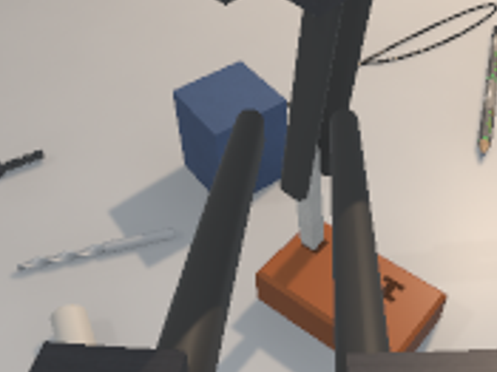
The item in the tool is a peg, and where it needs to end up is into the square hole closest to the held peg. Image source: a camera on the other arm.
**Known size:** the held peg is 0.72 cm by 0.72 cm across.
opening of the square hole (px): [315, 243]
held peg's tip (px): [312, 240]
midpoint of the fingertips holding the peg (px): [307, 180]
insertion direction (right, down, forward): [-0.02, 0.72, 0.69]
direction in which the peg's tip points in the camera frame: [0.04, 0.67, 0.74]
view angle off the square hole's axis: 38°
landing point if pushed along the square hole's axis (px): [312, 244]
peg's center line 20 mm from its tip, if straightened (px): [313, 209]
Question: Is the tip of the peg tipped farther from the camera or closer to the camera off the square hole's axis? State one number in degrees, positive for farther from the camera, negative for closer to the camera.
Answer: 5
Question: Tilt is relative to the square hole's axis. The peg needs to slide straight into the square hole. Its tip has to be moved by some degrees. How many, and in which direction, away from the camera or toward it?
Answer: 5 degrees, toward the camera.
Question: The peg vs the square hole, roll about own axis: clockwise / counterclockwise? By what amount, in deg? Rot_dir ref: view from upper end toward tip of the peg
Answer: Unclear from this view: probably between 14° clockwise and 36° counterclockwise. I'd look again from closer, or from another side.
